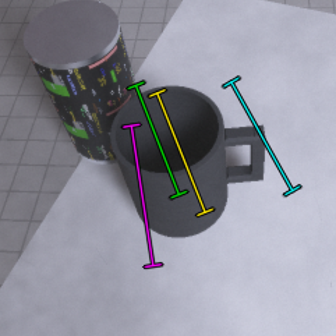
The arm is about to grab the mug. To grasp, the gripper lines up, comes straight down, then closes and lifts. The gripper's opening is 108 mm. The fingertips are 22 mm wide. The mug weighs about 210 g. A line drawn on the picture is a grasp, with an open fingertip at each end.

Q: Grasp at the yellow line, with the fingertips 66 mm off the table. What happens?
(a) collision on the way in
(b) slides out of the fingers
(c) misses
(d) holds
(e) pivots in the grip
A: d
